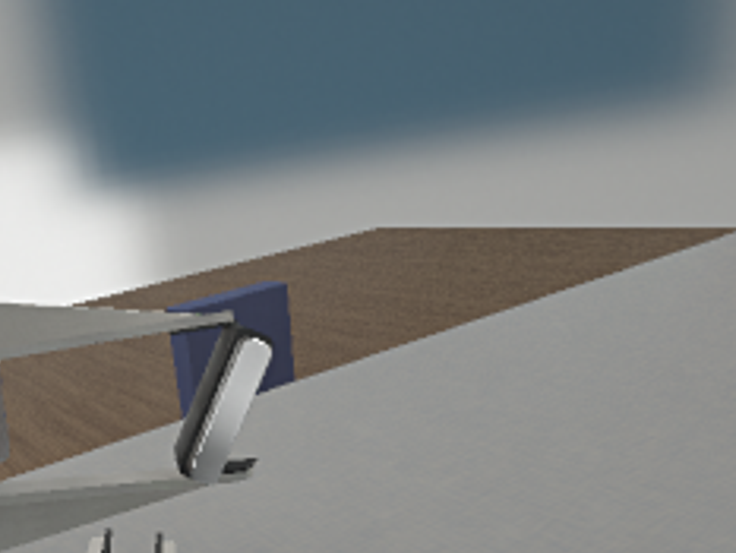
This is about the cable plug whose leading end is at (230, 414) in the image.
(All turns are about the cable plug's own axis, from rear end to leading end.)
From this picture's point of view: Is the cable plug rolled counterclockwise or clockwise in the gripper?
Clockwise
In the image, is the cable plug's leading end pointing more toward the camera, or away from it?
Toward
